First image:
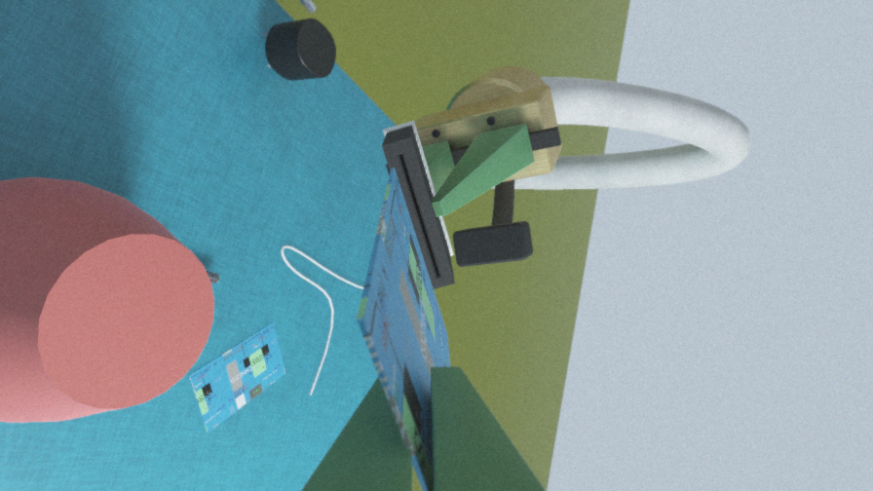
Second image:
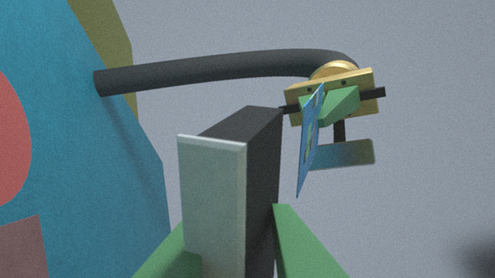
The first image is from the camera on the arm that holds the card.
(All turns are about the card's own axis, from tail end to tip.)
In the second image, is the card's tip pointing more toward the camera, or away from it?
Toward

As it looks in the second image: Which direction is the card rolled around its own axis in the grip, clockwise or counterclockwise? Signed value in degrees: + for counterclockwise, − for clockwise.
-16

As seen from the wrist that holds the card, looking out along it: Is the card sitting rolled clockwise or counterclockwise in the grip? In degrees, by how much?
Counterclockwise, 16 degrees
